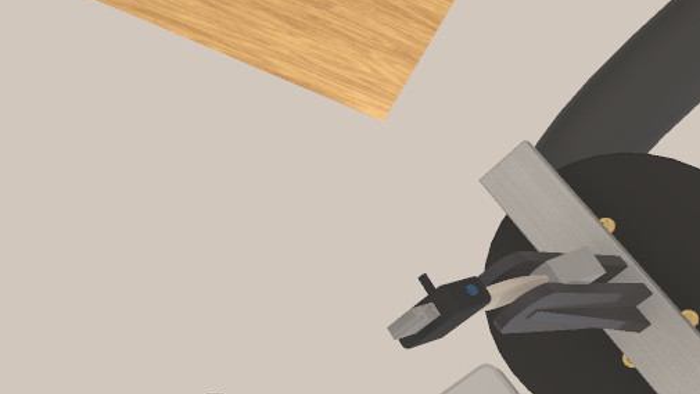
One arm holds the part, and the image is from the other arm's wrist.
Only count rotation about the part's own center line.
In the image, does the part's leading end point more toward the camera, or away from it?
Toward
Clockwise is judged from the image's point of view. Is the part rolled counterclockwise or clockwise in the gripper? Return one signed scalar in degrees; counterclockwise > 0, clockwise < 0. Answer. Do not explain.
-6
